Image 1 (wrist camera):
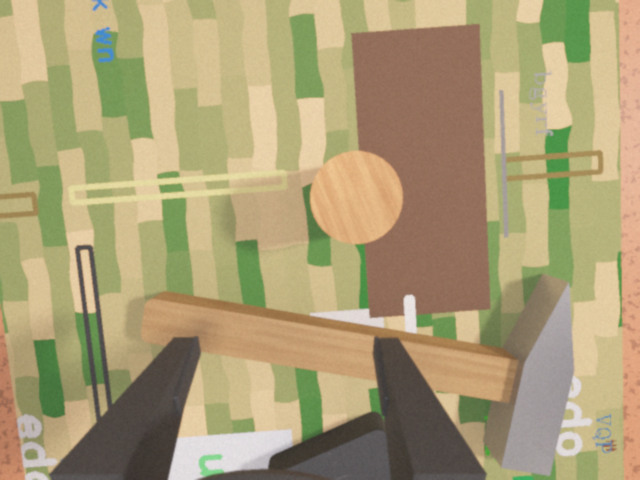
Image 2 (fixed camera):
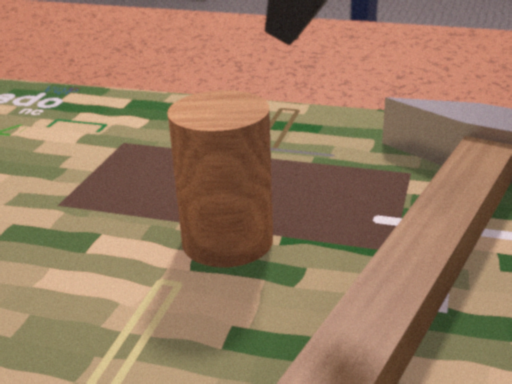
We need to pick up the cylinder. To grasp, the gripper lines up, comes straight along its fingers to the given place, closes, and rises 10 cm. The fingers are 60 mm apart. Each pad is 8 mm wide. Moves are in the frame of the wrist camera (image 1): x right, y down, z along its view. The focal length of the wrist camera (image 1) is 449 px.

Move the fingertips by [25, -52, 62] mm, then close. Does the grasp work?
Yes

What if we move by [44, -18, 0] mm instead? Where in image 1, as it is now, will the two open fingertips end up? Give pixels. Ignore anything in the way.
[326, 290] and [498, 291]

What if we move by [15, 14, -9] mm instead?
[238, 394] and [421, 394]
